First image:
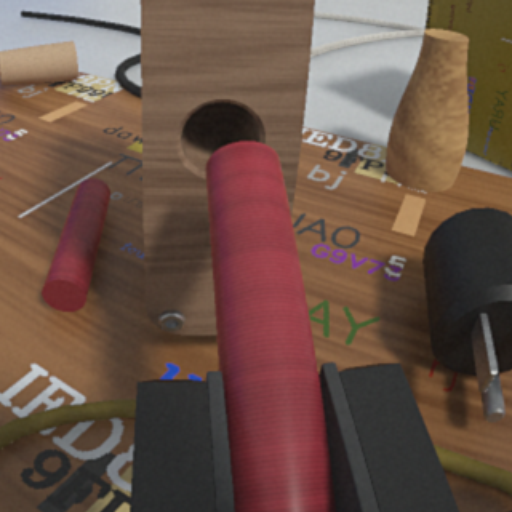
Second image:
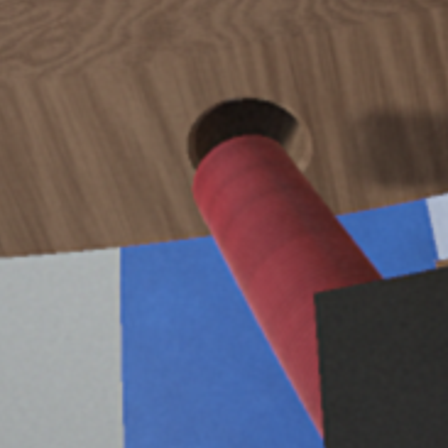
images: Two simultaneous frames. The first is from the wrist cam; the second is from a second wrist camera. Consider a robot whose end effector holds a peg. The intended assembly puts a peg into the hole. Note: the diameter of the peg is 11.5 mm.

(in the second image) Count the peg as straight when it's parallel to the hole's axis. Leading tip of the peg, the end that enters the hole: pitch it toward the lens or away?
Toward the lens
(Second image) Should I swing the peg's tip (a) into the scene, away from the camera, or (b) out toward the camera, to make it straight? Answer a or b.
b
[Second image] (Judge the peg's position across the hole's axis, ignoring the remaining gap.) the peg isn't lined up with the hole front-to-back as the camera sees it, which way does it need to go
back, away from the camera
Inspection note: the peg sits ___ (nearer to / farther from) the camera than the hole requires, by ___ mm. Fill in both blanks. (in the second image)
Nearer to, 2.3 mm
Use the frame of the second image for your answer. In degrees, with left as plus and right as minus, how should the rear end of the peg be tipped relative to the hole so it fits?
+20°
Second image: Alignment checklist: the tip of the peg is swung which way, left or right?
left
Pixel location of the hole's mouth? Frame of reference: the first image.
(221, 141)
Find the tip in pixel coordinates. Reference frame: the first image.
(242, 167)
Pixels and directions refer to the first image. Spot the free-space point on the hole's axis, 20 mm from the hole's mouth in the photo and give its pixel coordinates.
(234, 206)
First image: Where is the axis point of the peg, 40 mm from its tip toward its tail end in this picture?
(274, 434)
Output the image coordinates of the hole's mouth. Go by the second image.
(249, 148)
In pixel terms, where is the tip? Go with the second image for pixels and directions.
(243, 180)
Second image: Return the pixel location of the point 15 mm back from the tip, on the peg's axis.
(294, 261)
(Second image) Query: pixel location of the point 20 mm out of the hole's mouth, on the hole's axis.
(247, 263)
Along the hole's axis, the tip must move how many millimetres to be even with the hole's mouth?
9.3 mm
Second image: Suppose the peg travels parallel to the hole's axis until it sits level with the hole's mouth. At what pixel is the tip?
(244, 132)
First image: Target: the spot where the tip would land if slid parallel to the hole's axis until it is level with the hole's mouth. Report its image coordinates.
(235, 140)
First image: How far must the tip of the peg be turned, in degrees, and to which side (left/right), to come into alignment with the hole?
5 degrees, left
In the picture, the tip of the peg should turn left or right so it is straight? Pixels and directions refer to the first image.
left
